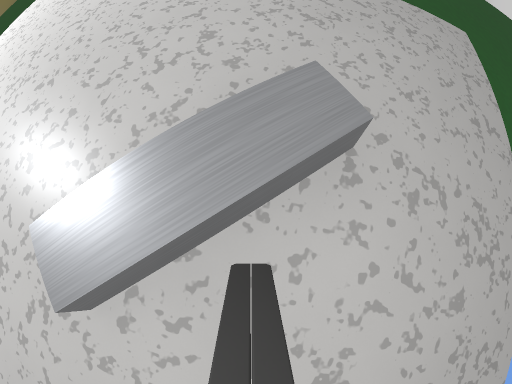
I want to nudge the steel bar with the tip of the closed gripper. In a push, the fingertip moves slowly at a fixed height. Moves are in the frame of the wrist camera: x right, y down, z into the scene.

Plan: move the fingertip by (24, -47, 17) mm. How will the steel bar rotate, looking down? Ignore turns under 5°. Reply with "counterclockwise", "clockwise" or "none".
counterclockwise
